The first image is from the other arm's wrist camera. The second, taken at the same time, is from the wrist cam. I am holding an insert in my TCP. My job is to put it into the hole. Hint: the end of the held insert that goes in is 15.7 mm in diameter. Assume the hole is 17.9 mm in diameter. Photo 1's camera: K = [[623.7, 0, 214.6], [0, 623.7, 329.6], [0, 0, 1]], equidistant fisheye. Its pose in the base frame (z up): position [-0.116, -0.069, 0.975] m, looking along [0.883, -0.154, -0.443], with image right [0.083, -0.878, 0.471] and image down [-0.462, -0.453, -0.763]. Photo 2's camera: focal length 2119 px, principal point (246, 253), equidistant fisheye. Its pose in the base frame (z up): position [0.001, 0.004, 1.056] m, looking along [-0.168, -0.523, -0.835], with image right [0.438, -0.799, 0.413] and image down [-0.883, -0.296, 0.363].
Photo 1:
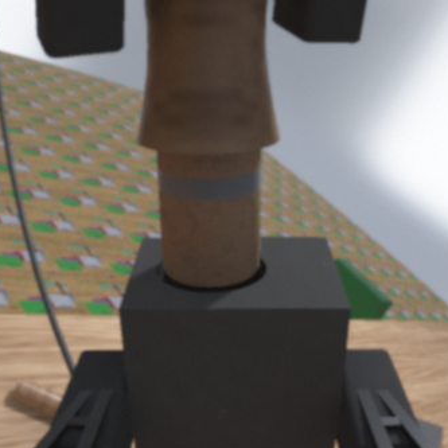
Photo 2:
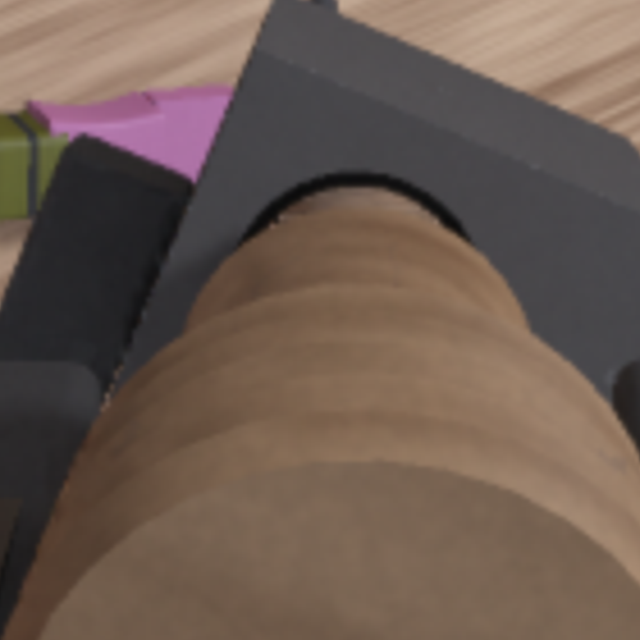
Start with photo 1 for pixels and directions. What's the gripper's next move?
It's lined up and straight, so push it straight in.
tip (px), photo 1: (211, 266)
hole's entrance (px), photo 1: (211, 267)
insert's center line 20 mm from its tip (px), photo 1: (208, 146)
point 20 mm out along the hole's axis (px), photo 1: (209, 147)
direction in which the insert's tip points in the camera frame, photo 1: [0.02, 0.86, 0.51]
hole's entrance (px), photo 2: (355, 298)
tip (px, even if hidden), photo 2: (355, 296)
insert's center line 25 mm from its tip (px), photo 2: (356, 401)
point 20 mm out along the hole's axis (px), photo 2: (355, 379)
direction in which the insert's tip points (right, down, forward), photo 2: [0.05, -0.22, 0.97]
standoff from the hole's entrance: 0.2 mm
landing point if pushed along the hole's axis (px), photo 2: (355, 296)
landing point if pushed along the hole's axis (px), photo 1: (211, 267)
